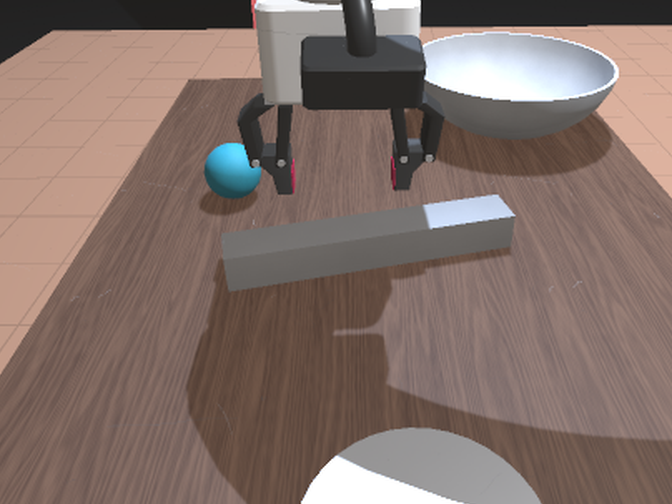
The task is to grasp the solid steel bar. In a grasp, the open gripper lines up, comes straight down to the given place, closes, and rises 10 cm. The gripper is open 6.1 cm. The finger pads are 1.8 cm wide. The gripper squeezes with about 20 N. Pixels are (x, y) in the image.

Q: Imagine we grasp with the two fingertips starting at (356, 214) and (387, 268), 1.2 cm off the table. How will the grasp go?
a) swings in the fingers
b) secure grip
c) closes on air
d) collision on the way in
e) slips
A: b
